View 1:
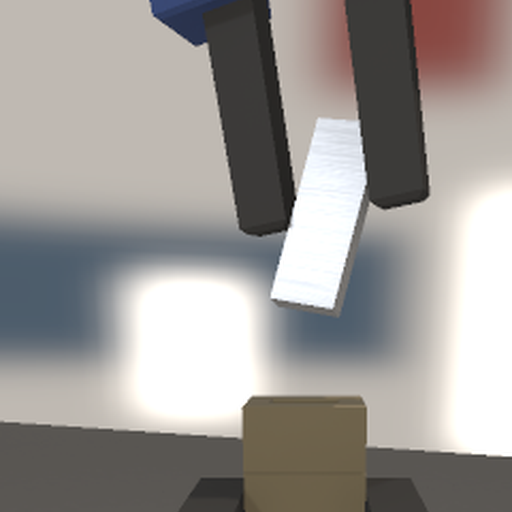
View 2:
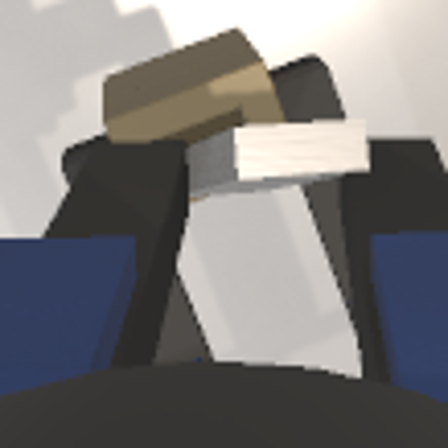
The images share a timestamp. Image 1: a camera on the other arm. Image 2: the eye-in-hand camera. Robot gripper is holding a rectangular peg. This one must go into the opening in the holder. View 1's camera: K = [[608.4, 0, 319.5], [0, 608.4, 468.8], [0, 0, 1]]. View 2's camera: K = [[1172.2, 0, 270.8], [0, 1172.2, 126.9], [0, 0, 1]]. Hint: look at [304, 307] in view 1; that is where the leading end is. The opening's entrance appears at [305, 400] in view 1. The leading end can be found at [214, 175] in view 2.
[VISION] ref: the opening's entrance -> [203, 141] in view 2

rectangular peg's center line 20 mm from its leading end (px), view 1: [324, 233]
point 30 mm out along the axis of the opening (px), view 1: [304, 283]
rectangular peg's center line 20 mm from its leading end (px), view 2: [245, 166]
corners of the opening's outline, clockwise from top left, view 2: [152, 142], [241, 108], [253, 141], [165, 175]
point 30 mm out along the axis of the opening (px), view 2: [217, 185]
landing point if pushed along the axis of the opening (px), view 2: [203, 141]
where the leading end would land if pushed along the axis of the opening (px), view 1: [305, 400]
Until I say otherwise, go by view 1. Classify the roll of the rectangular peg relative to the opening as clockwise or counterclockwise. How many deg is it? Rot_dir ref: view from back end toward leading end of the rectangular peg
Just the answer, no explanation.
18.7° clockwise
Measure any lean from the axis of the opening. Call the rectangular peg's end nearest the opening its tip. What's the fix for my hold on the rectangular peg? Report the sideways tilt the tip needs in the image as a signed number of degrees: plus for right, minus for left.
15.1°
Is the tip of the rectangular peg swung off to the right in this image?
No.
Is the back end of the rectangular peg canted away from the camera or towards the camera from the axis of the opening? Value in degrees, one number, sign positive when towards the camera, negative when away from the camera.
-14.4
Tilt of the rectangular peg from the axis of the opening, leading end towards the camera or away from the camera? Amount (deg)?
14.4° towards
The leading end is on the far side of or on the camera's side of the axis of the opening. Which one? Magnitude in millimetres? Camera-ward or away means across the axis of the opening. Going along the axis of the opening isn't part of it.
0.1 mm to the far side
